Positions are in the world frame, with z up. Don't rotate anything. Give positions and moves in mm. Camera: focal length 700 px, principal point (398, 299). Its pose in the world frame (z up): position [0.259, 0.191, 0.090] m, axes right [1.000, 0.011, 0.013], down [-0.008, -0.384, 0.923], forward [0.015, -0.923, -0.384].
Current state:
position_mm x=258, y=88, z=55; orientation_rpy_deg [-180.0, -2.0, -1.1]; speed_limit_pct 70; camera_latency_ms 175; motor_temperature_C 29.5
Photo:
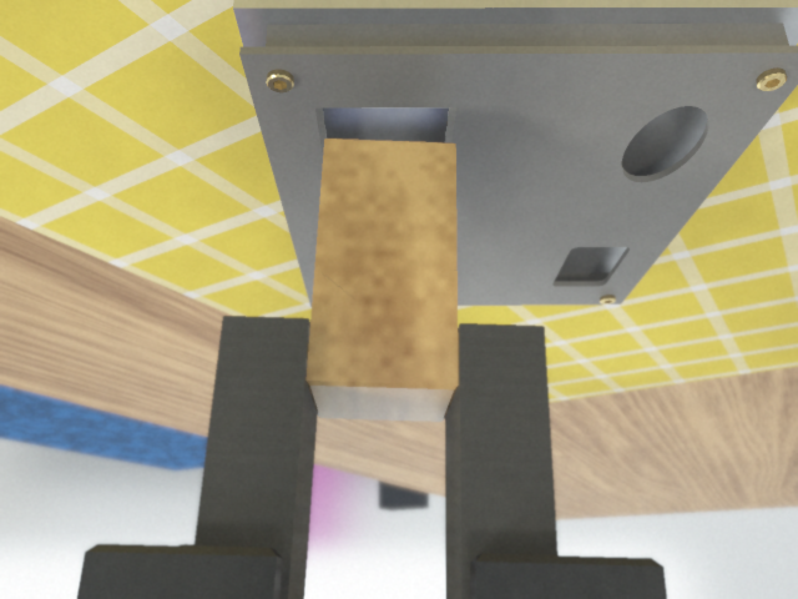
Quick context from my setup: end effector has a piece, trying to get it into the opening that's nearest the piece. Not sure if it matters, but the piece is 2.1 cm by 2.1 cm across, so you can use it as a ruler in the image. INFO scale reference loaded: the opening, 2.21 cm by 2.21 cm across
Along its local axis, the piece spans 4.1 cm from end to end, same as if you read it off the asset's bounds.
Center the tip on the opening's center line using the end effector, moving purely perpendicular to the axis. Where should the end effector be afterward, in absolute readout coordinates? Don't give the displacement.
x=258, y=81, z=55

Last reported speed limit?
70%
